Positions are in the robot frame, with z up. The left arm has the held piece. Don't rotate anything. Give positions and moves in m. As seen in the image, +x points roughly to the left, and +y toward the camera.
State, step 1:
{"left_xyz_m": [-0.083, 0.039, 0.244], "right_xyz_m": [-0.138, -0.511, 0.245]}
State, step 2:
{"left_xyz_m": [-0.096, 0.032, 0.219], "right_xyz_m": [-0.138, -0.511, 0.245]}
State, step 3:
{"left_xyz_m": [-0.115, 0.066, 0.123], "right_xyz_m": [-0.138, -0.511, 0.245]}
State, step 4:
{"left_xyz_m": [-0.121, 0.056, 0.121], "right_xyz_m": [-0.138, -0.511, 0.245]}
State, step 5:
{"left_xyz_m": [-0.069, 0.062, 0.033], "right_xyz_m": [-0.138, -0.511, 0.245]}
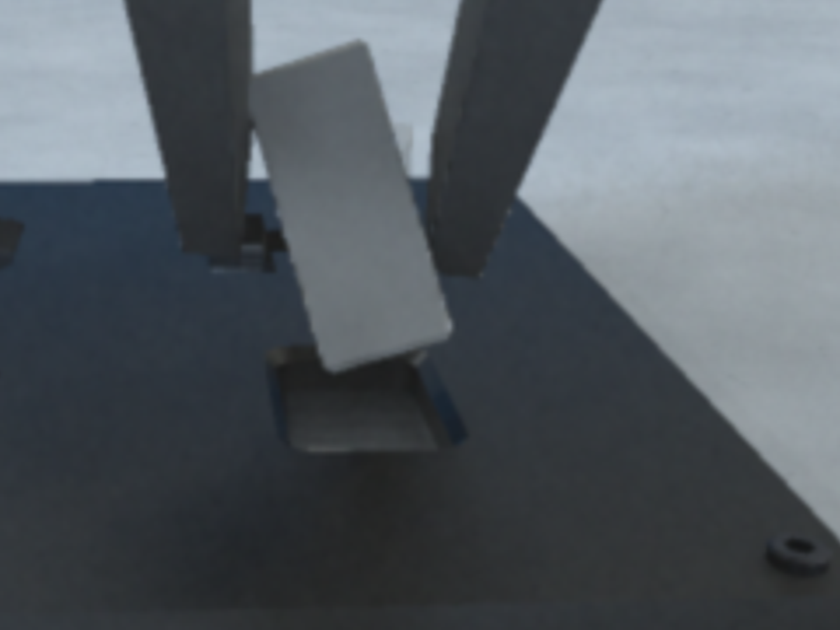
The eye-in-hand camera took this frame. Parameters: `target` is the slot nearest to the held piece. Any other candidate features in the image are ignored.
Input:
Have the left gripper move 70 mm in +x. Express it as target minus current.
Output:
[0.070, 0.000, 0.000]
